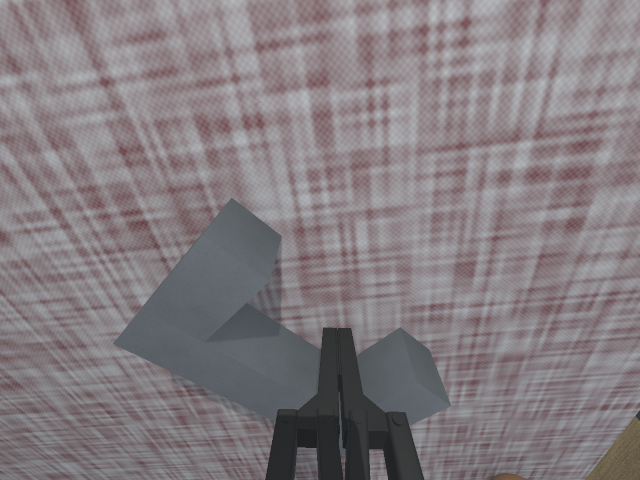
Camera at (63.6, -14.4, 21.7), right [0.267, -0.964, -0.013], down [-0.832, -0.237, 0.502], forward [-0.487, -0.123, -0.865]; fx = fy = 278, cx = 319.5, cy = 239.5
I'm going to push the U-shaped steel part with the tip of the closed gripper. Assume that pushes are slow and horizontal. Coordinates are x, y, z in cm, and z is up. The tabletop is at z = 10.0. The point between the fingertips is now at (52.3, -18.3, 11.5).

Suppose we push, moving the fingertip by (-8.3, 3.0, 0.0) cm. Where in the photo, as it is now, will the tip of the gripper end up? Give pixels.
(256, 410)

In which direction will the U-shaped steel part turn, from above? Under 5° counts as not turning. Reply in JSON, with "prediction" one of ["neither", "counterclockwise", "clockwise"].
{"prediction": "clockwise"}

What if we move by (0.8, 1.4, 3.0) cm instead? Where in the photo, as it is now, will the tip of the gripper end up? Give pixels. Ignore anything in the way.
(314, 375)

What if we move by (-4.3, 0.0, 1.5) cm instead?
(315, 409)

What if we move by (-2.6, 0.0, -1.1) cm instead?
(323, 349)
